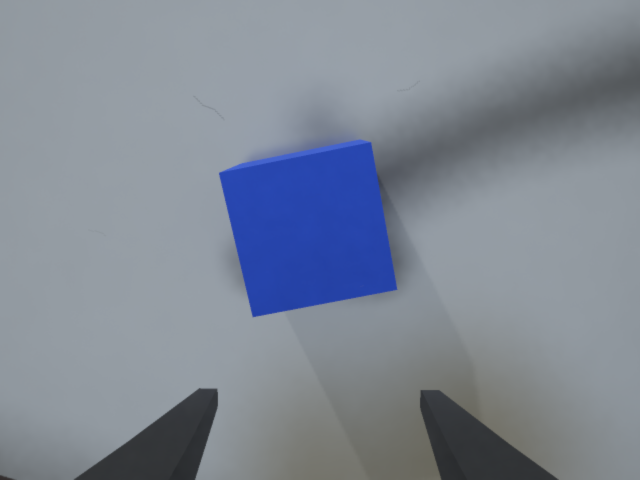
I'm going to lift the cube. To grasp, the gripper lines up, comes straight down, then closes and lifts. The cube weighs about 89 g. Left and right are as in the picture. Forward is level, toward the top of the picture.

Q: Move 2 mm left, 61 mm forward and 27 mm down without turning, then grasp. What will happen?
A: It's held firmly, and lifts cleanly.

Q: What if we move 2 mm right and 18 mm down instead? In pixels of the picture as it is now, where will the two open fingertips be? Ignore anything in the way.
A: (235, 370) and (418, 371)
